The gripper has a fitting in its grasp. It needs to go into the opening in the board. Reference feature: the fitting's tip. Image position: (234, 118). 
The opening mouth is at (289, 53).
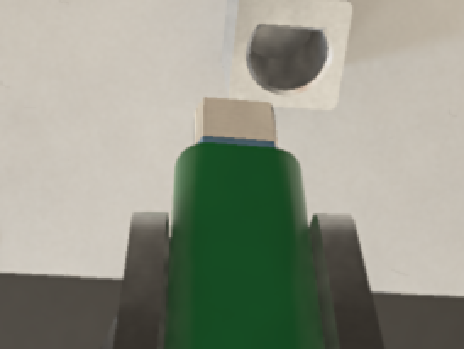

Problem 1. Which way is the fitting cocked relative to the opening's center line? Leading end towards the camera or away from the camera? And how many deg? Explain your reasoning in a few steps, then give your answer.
Leading end at (234, 118)
30 mm back along its center line: (240, 293)
If it were straight, that would be at (262, 252)
The difference has a component of 35.1 px away from the camera
At about 10.37 px/mm, that's 35.1 / 10.37 = 3.4 mm
Its rear end leans asin(3.4 / 30) = 7° that way, so its leading end points towards the camera
Answer: Towards, 7°
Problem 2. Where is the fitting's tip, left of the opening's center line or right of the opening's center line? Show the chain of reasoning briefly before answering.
Leading end at (234, 118), opening at (289, 53)
Gap along the axis ≈ 14.8 mm
Pushed straight in, it lands at (225, 73)
Its miss has a component of 67.1 px left
Scale that way ≈ 8.41 px/mm
Offset = 67.1 / 8.41 = 8.0 mm
Answer: Left
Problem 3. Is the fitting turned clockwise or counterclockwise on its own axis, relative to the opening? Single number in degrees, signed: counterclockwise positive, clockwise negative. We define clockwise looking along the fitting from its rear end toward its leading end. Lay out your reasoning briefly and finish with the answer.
Across its leading end, its midline runs from (196, 115) to (272, 122)
Matched to the opening, that would run from (196, 115) to (272, 122)
So it's rolled about 0°
Answer: 0
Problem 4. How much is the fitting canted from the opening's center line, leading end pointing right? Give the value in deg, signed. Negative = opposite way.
5
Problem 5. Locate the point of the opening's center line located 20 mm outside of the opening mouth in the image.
(313, 114)
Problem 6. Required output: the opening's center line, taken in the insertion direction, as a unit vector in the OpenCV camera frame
[-0.03, -0.50, 0.86]
